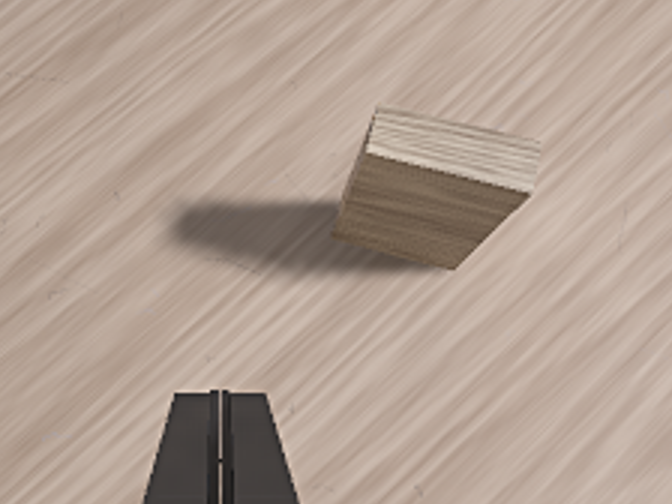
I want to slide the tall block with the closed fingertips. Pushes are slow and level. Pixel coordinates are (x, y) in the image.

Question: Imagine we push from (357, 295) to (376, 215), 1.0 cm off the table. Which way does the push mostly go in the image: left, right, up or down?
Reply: up

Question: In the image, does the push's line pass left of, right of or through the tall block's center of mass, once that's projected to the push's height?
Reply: Left of it

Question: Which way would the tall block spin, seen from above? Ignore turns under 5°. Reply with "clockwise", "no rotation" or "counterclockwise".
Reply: clockwise
